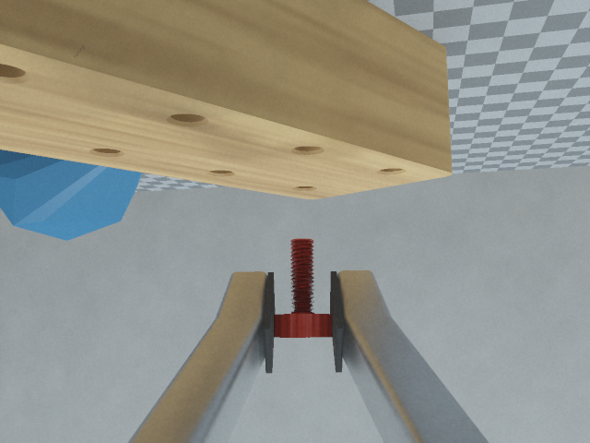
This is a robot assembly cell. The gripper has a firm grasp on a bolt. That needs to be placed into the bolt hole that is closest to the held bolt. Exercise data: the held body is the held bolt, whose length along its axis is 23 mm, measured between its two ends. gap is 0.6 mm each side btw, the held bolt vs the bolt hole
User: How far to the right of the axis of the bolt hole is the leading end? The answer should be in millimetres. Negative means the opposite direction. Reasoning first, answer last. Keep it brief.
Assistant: Leading end at (302, 240), bolt hole at (307, 150)
Gap along the axis ≈ 23.3 mm
Pushed straight in, it lands at (300, 148)
Its miss has a component of 6.6 px left
Scale that way ≈ 3.93 px/mm
Offset = 6.6 / 3.93 = 1.7 mm
Answer: -1.7

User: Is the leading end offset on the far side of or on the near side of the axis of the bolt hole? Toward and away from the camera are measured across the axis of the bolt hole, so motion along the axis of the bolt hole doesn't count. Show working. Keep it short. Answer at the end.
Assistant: Leading end at (302, 240), bolt hole at (307, 150)
Gap along the axis ≈ 23.3 mm
Pushed straight in, it lands at (300, 148)
Its miss has a component of 2.6 px to the near side
Scale that way ≈ 1.02 px/mm
Offset = 2.6 / 1.02 = 2.5 mm
Answer: near side

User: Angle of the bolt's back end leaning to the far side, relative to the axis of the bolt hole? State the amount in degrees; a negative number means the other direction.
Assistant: -3
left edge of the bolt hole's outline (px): (293, 150)
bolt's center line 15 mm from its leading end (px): (302, 301)
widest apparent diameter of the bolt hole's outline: 28 px
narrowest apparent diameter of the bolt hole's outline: 7 px
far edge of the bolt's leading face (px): (302, 241)
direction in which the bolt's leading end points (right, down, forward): [-0.01, -0.98, 0.19]
